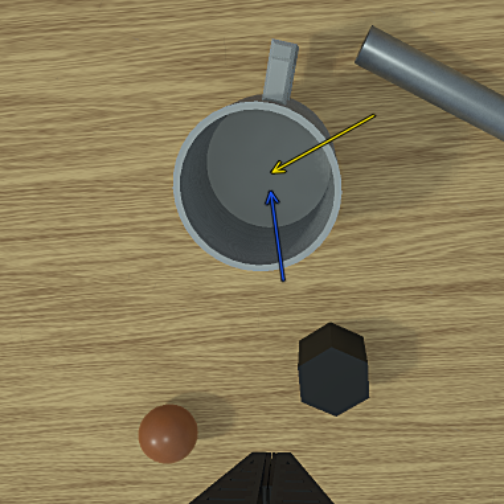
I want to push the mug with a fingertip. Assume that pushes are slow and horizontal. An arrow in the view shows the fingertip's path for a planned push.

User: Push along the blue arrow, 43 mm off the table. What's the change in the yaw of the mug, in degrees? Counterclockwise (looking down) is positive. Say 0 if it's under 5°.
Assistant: 0
